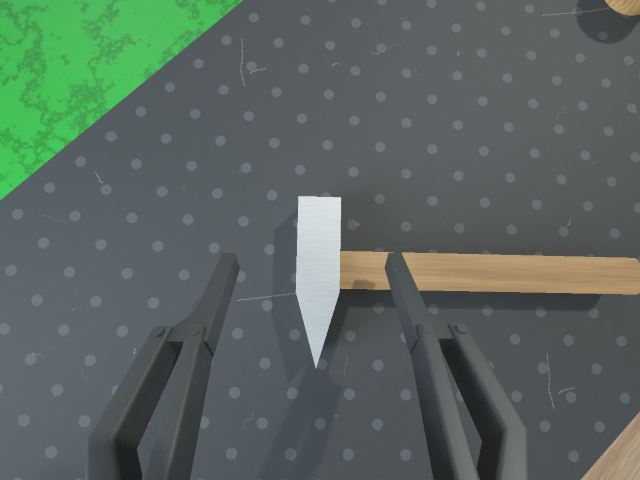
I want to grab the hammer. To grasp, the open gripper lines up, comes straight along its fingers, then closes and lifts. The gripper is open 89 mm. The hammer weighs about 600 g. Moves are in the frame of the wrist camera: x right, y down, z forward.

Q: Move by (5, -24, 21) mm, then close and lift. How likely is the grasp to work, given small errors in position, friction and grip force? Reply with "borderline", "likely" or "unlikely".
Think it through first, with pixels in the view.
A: Open fingertips: (255, 223) and (385, 223)
Their height above the table: 21 mm
Way in: clear.
The fingers overlap it by 17 mm from their tips.
Width at the pads: 28 mm
Once gripped, the pads press on it head-on.
Weight: about 600 g
Center of mass: (337, 264)
The pads can hold that.
Answer: likely

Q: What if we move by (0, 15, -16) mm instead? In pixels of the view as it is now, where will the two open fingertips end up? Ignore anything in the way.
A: (227, 291) and (394, 290)

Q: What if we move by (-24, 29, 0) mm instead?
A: (197, 309) and (346, 308)
